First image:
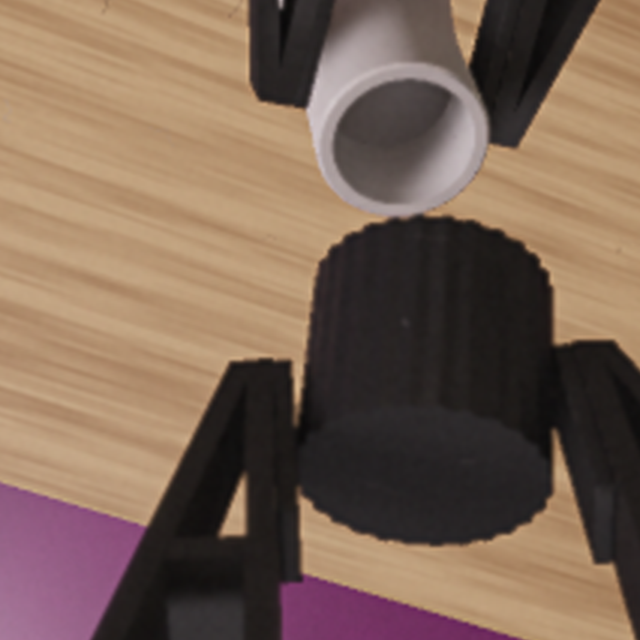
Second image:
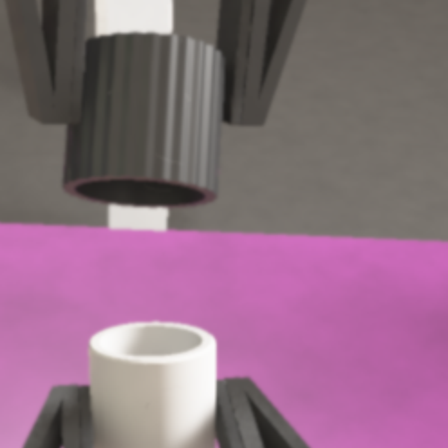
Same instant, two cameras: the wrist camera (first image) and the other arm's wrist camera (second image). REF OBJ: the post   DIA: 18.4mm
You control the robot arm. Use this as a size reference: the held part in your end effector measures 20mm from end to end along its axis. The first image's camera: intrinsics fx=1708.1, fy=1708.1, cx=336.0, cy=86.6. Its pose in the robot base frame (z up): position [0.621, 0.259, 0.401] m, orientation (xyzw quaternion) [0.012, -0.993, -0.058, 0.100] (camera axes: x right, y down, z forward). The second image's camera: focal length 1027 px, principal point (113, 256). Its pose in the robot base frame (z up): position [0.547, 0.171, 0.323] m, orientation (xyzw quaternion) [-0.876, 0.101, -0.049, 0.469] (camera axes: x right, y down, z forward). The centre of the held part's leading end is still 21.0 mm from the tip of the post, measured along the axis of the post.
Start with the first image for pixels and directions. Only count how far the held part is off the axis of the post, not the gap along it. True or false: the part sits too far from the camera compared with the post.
True

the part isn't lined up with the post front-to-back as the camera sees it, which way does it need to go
forward, toward the camera

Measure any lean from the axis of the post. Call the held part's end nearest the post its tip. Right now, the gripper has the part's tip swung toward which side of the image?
Right

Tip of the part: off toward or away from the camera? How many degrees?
Toward, 15°

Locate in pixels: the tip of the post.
(403, 142)

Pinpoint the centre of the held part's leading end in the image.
(433, 291)

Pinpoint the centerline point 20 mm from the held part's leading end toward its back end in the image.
(422, 475)

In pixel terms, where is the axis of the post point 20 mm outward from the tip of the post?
(436, 245)

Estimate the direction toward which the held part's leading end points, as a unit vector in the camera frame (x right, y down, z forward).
[0.09, -0.71, 0.70]

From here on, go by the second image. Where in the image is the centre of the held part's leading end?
(139, 193)

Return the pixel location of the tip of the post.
(151, 340)

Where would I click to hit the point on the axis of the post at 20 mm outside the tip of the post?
(148, 205)

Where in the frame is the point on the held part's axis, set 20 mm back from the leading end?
(147, 61)

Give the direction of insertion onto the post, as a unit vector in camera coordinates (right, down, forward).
[0.03, 0.97, 0.23]

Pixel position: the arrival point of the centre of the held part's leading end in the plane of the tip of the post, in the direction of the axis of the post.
(143, 331)

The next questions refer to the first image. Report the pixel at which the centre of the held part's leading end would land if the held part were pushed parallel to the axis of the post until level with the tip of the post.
(400, 180)

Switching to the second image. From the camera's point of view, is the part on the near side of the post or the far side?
The far side.

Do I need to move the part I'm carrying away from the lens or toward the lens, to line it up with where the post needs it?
I need to move it toward the lens.
